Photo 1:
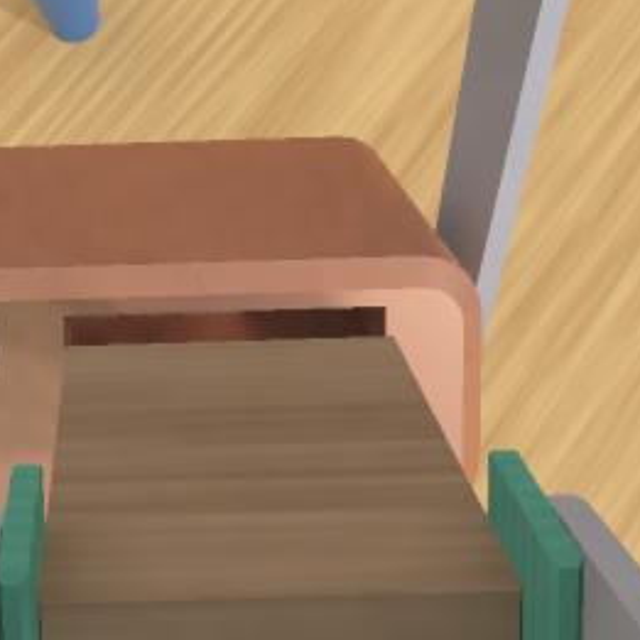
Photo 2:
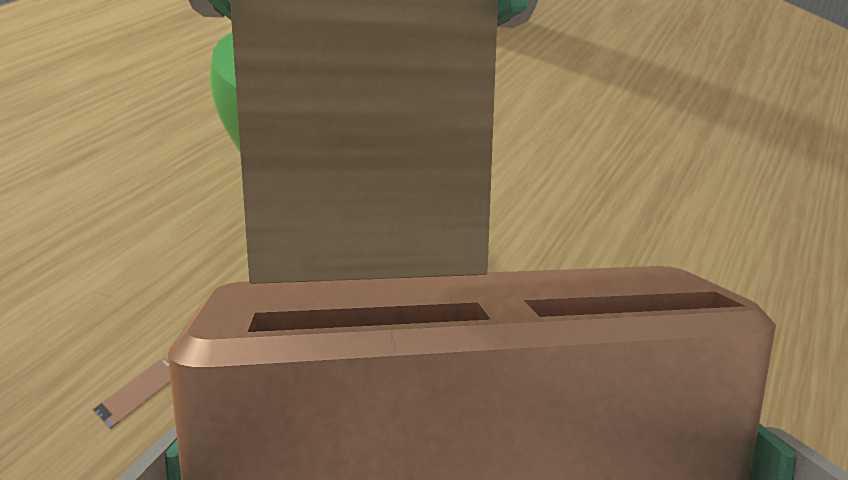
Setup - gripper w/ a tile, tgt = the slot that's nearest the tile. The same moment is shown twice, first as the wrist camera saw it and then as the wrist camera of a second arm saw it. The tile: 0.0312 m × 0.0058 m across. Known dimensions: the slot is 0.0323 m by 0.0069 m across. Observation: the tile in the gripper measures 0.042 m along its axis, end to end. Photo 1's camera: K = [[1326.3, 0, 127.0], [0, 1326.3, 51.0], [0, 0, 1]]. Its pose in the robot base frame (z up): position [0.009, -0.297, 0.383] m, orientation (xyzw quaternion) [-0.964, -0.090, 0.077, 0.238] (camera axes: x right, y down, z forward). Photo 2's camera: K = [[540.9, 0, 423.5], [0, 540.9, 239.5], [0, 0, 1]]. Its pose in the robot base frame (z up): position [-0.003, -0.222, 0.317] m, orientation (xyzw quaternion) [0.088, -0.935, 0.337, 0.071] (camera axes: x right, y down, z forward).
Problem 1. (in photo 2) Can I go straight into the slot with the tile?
Yes. It's lined up and straight, so slide it straight in.
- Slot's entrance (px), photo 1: (225, 344)
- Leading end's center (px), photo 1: (230, 369)
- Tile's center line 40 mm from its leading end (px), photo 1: (277, 617)
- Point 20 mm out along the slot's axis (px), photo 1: (242, 435)
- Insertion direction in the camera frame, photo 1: [0.00, -0.17, 0.98]
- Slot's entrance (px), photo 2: (371, 316)
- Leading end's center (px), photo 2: (371, 273)
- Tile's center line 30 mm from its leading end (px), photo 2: (367, 40)
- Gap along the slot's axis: 6.2 mm
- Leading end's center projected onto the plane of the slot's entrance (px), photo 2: (371, 316)
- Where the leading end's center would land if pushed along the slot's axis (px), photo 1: (225, 344)
